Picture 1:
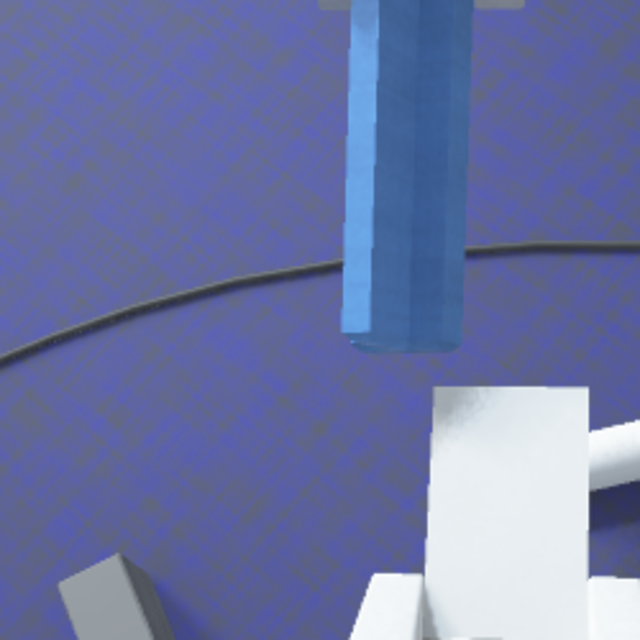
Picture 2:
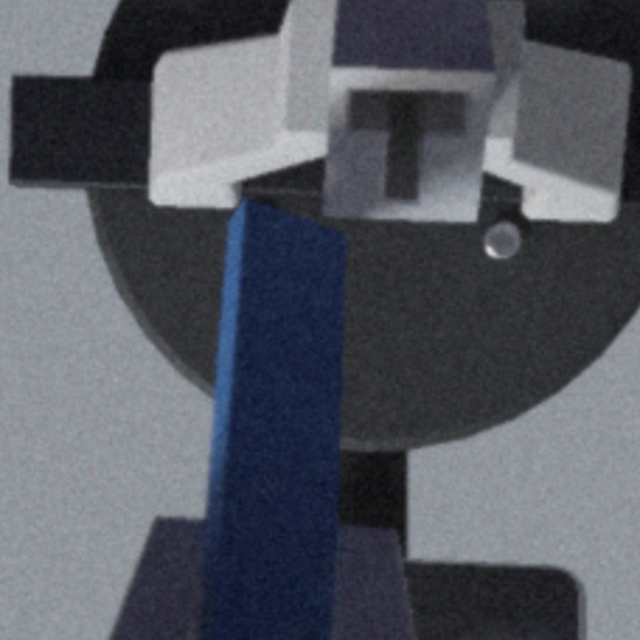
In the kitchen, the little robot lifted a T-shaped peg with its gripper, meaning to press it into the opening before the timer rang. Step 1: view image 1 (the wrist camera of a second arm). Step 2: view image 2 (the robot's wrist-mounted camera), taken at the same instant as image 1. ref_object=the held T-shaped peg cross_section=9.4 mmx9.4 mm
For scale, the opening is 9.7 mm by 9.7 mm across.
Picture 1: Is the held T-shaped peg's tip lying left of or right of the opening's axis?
left
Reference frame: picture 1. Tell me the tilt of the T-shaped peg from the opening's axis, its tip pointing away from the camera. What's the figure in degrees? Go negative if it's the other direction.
+20
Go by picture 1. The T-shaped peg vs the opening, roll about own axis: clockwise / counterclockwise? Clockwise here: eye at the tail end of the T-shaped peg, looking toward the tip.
clockwise
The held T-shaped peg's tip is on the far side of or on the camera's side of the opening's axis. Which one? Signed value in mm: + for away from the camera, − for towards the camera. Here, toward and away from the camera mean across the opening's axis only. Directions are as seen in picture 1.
-6.7
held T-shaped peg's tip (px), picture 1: [386, 347]
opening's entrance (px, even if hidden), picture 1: [513, 418]
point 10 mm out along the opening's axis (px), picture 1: [516, 318]
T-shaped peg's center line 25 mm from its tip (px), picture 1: [395, 50]
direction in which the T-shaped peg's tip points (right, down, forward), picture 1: [-0.03, 1.00, 0.04]
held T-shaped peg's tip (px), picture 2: [273, 243]
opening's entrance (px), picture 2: [405, 147]
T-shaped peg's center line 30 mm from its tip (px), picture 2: [253, 548]
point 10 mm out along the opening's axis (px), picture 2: [406, 205]
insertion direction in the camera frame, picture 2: [0.11, -0.67, 0.73]
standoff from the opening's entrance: 3.0 mm
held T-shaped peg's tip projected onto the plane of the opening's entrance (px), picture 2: [275, 225]
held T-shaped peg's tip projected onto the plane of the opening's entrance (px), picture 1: [384, 380]
